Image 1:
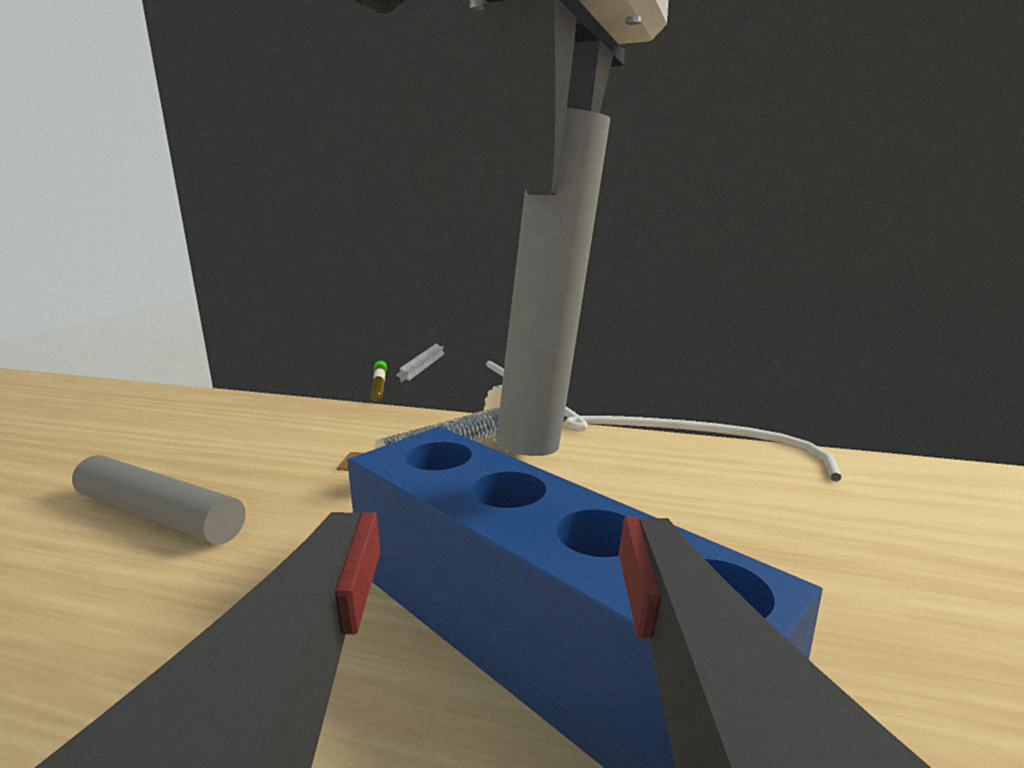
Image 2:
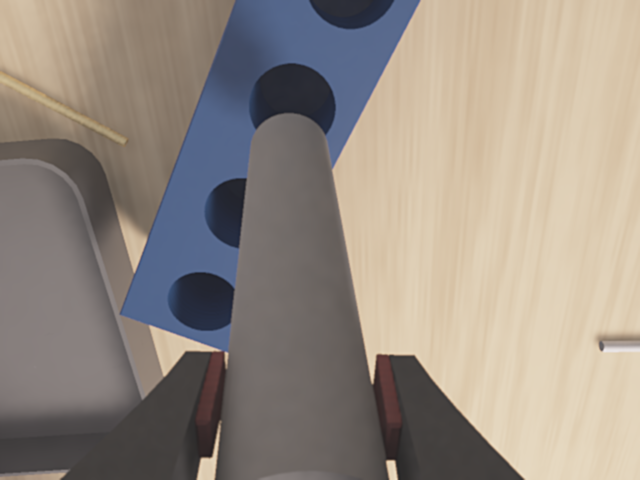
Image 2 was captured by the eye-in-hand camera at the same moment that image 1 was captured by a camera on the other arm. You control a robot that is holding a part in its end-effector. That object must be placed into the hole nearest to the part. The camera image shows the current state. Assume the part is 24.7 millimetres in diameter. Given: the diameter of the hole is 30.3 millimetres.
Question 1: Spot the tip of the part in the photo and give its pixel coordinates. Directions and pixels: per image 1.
(527, 442)

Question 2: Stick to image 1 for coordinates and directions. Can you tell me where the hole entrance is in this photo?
(508, 488)

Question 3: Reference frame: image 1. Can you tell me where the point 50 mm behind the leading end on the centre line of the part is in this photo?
(544, 315)

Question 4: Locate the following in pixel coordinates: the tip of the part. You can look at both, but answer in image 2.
(289, 150)

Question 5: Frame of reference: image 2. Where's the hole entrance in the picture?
(292, 108)

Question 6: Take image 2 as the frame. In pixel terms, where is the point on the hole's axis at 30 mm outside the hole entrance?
(289, 133)

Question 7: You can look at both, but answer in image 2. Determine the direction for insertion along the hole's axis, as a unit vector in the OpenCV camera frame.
[-0.01, -0.47, 0.88]

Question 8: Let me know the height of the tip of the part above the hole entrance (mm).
21.8 mm

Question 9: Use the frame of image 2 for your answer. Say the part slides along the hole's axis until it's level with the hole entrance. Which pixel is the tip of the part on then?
(291, 131)

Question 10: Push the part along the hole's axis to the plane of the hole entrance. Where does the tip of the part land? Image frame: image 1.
(527, 492)

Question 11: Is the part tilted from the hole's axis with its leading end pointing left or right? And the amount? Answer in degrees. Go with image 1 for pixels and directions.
Left, 7°

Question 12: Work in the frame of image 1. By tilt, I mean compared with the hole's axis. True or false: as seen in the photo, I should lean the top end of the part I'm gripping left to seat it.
True

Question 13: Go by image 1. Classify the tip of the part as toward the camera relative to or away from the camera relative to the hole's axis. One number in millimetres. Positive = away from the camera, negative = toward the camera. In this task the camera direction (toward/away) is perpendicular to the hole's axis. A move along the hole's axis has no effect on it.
-3.0

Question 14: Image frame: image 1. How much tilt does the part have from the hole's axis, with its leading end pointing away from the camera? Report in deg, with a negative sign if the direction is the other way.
0

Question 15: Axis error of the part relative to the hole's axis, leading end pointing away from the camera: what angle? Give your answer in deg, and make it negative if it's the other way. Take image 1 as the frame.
0
